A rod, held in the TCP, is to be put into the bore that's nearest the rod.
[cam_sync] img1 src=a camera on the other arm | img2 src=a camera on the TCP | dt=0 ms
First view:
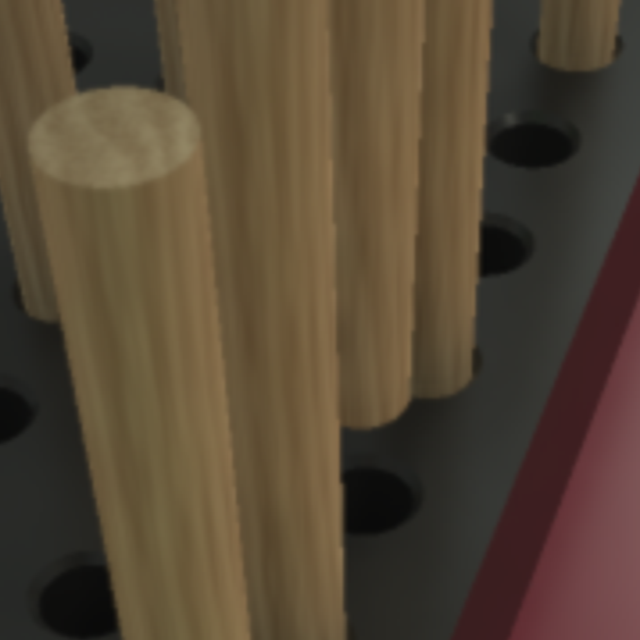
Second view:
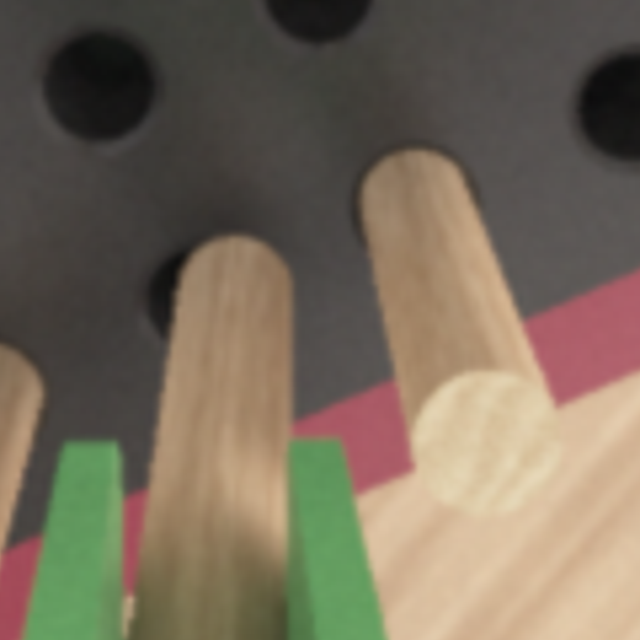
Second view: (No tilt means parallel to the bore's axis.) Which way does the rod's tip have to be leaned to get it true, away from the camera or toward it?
Away

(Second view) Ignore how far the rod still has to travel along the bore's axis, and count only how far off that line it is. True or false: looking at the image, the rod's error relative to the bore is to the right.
True

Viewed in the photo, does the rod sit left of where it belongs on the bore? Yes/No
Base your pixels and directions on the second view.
No

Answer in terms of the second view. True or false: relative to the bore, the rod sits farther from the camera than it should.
False

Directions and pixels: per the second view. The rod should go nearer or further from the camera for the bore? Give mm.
Further, 3.1 mm.

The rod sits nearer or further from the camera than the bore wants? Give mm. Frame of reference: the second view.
Nearer, 3.1 mm.
